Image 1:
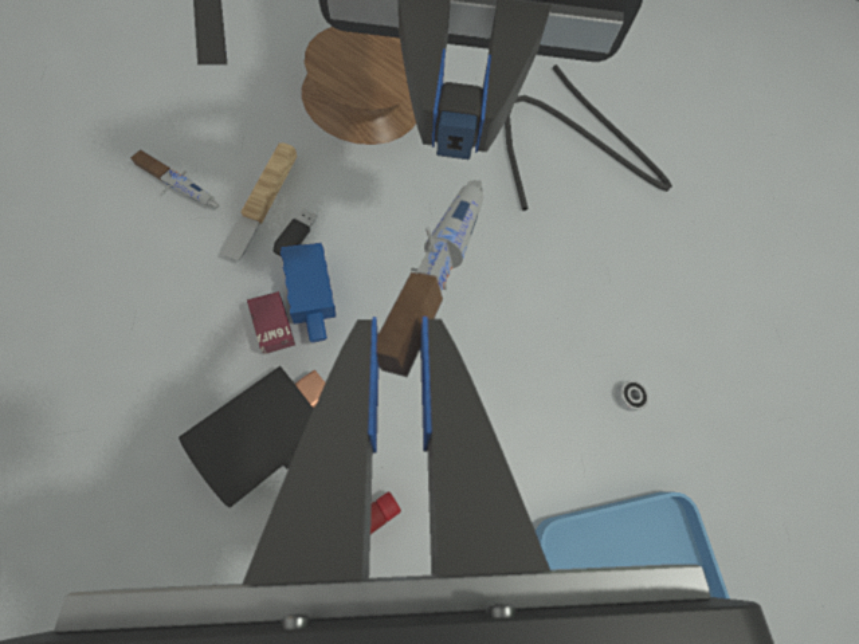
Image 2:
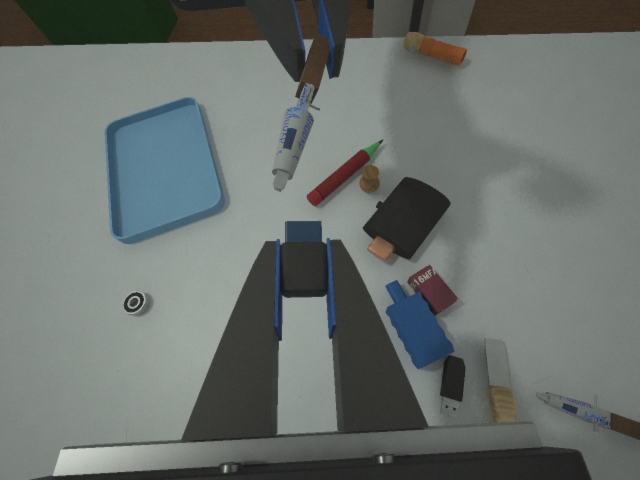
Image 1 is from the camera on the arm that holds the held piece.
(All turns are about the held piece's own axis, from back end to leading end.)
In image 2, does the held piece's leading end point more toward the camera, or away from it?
toward
